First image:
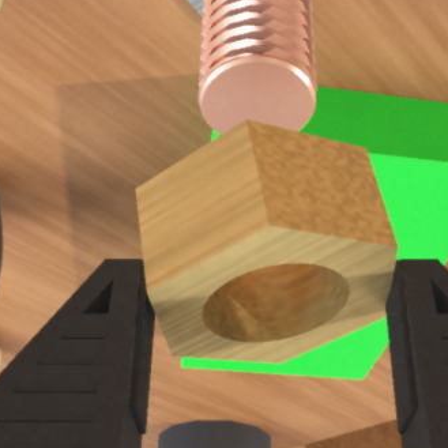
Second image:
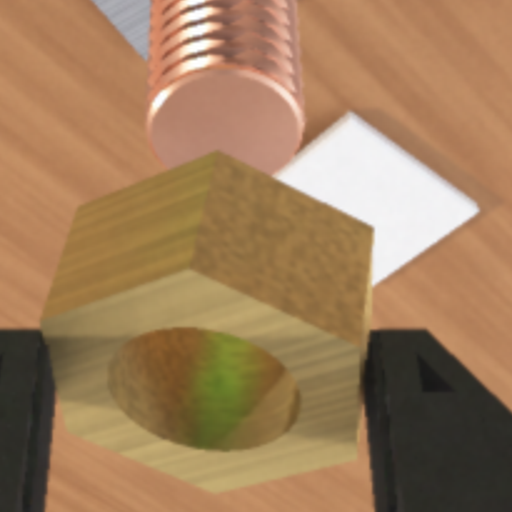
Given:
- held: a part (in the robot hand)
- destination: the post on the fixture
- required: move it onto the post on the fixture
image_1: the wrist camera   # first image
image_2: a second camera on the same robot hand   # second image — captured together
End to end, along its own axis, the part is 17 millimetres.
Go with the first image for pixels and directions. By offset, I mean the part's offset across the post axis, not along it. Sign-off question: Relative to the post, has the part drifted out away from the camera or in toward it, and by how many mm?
In toward the camera, 1.3 mm

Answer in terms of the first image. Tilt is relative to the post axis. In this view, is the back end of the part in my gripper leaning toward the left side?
No

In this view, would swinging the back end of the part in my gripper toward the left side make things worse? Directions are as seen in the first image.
No
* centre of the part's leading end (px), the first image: (255, 208)
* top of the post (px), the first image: (257, 106)
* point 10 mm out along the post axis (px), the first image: (257, 152)
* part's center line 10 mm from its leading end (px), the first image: (267, 264)
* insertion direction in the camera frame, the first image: [0.00, -0.88, 0.48]
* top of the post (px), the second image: (224, 133)
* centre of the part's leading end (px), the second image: (228, 274)
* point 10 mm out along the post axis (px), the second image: (225, 190)
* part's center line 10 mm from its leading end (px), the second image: (214, 341)
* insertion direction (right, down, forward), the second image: [0.00, -0.76, 0.65]
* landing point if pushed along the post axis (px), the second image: (227, 142)
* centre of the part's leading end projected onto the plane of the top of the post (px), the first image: (255, 100)
